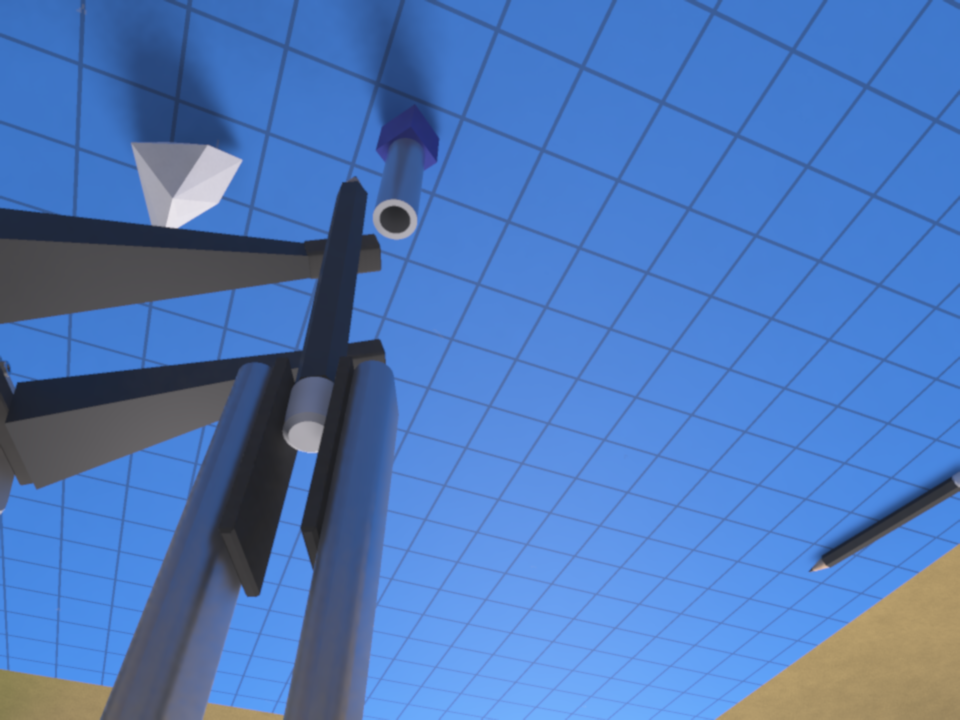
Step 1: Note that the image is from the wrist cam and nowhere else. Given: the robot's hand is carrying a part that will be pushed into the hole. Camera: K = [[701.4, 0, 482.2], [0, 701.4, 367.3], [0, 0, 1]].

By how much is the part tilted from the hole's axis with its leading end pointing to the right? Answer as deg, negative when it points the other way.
-3

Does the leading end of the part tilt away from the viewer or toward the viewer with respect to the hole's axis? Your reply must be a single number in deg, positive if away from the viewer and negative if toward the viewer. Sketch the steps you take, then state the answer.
If it were straight, the part would be seen about 26° from end-on
It's seen about 21° from end-on
Its back end leans 26 - 21 = 5° toward the viewer, so its leading end points away from the viewer
So: 5

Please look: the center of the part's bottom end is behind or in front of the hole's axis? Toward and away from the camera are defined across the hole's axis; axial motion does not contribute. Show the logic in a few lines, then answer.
Leading end at (355, 177), hole at (395, 219)
Gap along the axis ≈ 0.2 mm
Pushed straight in, it lands at (355, 177)
Its miss has a component of 30.7 px toward the viewer
Scale that way ≈ 3.2 px/mm
Offset = 30.7 / 3.2 = 9.6 mm
So: in front

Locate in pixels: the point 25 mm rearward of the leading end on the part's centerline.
(348, 214)

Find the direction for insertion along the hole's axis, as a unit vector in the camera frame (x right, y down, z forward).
[-0.01, -0.64, 0.77]

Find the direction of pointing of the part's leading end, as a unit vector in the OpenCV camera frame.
[-0.08, -0.58, 0.81]

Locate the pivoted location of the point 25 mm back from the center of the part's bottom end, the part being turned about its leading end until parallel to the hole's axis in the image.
(342, 221)
